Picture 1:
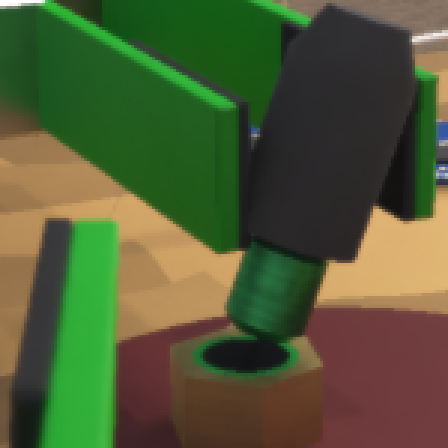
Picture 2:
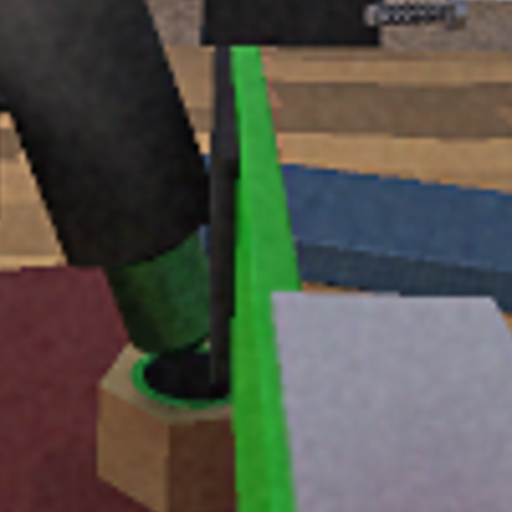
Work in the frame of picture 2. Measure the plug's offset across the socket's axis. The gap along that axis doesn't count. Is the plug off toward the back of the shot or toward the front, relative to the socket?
Toward the back
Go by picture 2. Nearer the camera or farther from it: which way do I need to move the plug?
Nearer the camera.
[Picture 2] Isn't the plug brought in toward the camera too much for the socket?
No
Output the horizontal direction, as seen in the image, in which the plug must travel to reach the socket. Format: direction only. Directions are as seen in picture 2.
right
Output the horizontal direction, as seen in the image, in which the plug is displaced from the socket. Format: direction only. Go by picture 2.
left
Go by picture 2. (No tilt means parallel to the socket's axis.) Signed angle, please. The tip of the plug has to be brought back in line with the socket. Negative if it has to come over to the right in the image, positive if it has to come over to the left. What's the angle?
20.8°
